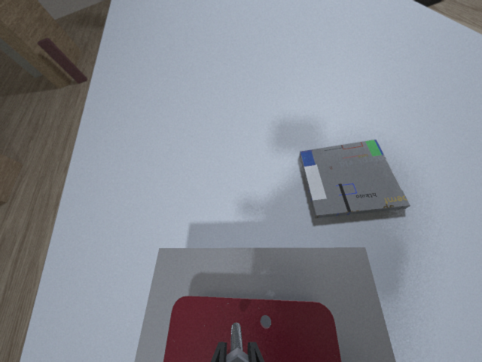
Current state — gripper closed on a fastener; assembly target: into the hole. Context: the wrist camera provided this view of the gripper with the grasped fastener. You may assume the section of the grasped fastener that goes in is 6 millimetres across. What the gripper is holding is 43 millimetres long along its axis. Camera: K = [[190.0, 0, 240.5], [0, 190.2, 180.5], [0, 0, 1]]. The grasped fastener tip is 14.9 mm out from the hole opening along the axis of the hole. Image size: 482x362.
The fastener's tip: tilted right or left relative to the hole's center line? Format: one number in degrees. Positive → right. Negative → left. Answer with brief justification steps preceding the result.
Tip at (236, 328)
30 mm back along its center line: (236, 354)
If it were straight, that would be at (222, 340)
The difference has a component of 14.2 px right
At about 2.07 px/mm, that's 14.2 / 2.07 = 6.9 mm
Its back end leans asin(6.9 / 30) = 13° that way, so its tip points left
So: -13
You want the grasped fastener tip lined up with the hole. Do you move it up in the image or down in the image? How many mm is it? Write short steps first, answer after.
Tip at (236, 328), hole at (265, 321)
Gap along the axis ≈ 14.9 mm
Pushed straight in, it lands at (240, 323)
Its miss has a component of 2.6 px down in the image
Scale that way ≈ 1.83 px/mm
Offset = 2.6 / 1.83 = 1.4 mm
So: up, 1.4 mm
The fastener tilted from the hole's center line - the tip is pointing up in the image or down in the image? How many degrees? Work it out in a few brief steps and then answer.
Tip at (236, 328)
30 mm back along its center line: (236, 354)
If it were straight, that would be at (222, 340)
The difference has a component of 13.4 px down in the image
At about 2.76 px/mm, that's 13.4 / 2.76 = 4.9 mm
Its back end leans asin(4.9 / 30) = 9° that way, so its tip points up in the image
So: up, 9°
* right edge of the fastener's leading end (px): (240, 327)
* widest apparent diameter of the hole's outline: 13 px
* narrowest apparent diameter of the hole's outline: 11 px
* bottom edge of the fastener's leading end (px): (235, 333)
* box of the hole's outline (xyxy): [260, 315, 271, 328]
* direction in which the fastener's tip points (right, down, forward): [-0.04, 0.32, 0.95]
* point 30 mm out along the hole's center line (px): (261, 331)
